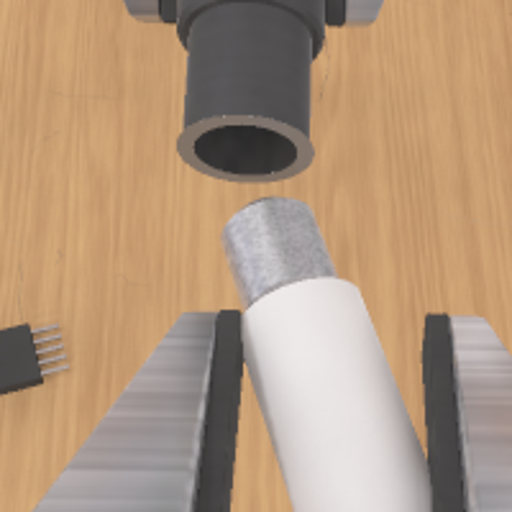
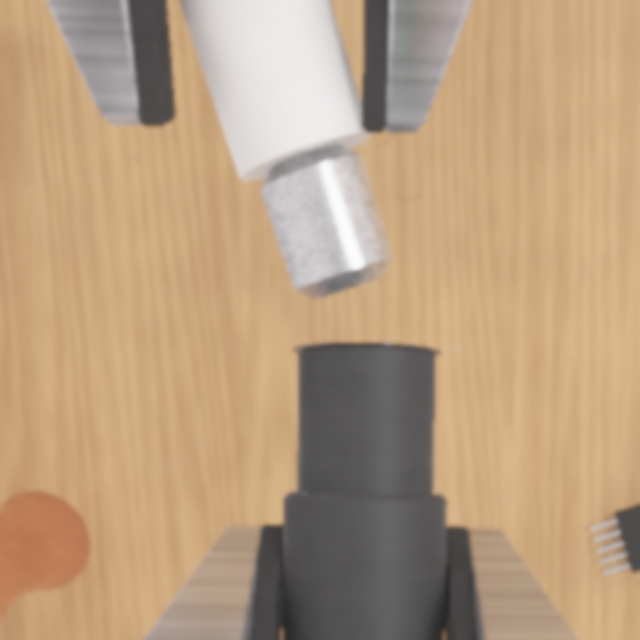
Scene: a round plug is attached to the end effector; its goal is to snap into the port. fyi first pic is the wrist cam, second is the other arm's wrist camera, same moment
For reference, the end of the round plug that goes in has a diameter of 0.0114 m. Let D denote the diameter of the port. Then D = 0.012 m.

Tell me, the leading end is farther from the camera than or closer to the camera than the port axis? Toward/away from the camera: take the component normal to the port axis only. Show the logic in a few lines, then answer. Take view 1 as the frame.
View 1: leading end at [263, 218], port at [245, 151]
View 2: leading end at [348, 289], port at [367, 352]
Let g be the gap along the axis, d the offset away from view 1's camera, and s the offset to the right in view 1
s ≈ 2.4 mm
In view 1 it looks 7.6 mm out along the axis: 0.88 g + 0.48 d - 0.01 s = 7.6
In view 2 it looks 6.7 mm out along the axis: 0.99 g - 0.12 d - 0.01 s = 6.7
Solving: g = 7.1 mm, d = 2.8 mm
Answer: farther

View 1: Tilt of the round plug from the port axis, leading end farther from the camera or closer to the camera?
farther

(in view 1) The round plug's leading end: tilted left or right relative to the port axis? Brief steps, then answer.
Leading end at [263, 218]
30 mm back along its center line: [345, 442]
If it were straight, that would be at [253, 470]
The difference has a component of 87.5 px right
At about 9.4 px/mm, that's 87.5 / 9.4 = 9.3 mm
Its tail end leans asin(9.3 / 30) = 18° that way, so its leading end points left
Answer: left

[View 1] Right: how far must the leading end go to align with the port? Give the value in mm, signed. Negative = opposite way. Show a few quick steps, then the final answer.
Leading end at [263, 218], port at [245, 151]
Gap along the axis ≈ 7.1 mm
Pushed straight in, it lands at [265, 164]
Its miss has a component of 20.2 px right
Scale that way ≈ 8.53 px/mm
Offset = 20.2 / 8.53 = 2.4 mm
Answer: -2.4

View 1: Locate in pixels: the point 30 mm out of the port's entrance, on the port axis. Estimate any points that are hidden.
[234, 399]

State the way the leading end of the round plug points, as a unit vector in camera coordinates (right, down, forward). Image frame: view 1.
[-0.32, -0.84, 0.44]

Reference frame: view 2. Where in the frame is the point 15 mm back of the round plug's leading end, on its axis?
[302, 147]

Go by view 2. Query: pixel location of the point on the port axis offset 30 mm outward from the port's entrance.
[370, 57]

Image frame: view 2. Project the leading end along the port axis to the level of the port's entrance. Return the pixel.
[347, 355]

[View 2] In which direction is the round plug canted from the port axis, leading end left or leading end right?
right

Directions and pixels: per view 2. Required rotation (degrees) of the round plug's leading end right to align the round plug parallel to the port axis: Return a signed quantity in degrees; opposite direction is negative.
-19
